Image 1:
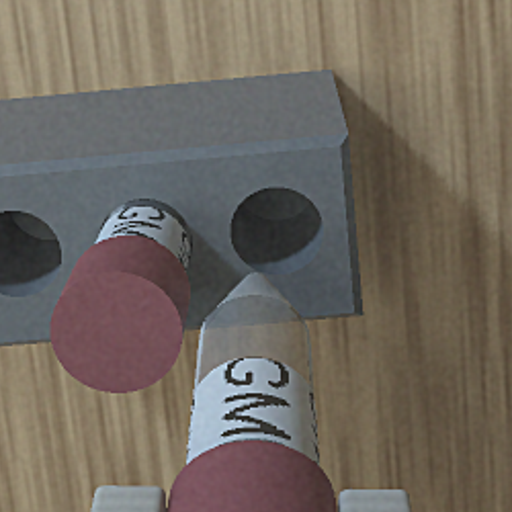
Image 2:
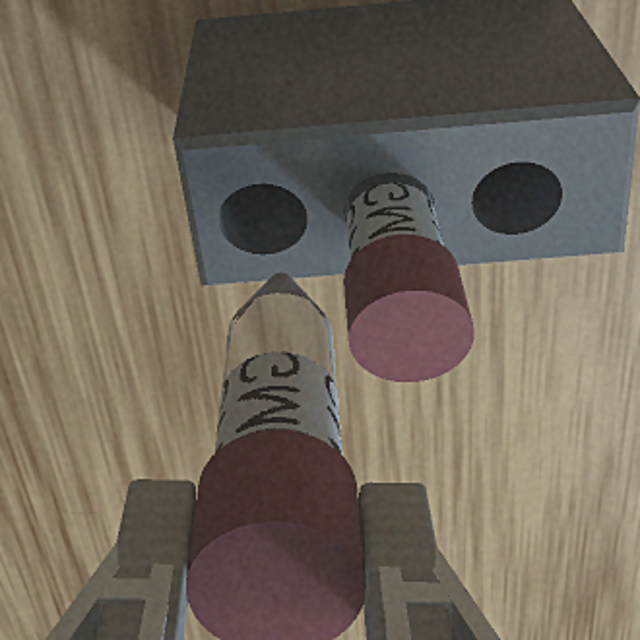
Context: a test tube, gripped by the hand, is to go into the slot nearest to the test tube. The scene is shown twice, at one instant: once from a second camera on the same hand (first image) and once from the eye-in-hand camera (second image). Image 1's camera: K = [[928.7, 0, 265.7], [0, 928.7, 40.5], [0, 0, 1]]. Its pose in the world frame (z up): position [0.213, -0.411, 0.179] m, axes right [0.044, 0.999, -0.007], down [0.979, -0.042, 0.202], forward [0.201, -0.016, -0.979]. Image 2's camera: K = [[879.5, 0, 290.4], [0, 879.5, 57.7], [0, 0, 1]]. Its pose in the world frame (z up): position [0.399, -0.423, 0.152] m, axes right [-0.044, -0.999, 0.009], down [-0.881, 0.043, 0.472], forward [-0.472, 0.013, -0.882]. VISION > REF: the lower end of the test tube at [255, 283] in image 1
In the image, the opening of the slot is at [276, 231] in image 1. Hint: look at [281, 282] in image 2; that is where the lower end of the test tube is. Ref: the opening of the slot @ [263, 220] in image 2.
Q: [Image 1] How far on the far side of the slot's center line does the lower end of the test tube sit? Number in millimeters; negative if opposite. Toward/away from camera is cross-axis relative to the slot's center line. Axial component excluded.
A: 1.3

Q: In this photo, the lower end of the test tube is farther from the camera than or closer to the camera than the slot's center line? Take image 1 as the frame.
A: farther

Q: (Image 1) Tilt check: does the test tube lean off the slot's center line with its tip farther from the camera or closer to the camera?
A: closer

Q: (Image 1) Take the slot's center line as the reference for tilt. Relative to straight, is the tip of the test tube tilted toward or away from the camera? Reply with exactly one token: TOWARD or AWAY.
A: TOWARD

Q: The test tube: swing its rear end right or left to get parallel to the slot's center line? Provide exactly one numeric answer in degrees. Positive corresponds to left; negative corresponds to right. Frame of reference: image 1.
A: 1

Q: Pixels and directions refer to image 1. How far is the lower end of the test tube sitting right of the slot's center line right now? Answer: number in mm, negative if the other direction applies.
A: -3.7
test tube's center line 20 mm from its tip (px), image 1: [254, 359]
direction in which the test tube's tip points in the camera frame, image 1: [0.00, -0.34, 0.94]
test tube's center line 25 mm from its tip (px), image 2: [279, 375]
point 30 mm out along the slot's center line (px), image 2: [259, 329]
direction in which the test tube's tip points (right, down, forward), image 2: [0.00, -0.34, 0.94]
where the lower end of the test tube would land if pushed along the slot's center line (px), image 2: [281, 215]
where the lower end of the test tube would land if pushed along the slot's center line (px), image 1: [257, 237]

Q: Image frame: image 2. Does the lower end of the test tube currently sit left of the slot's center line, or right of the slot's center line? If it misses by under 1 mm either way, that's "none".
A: right

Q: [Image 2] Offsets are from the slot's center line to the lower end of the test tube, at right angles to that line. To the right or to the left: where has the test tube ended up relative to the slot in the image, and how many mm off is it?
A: To the right, 3.7 mm
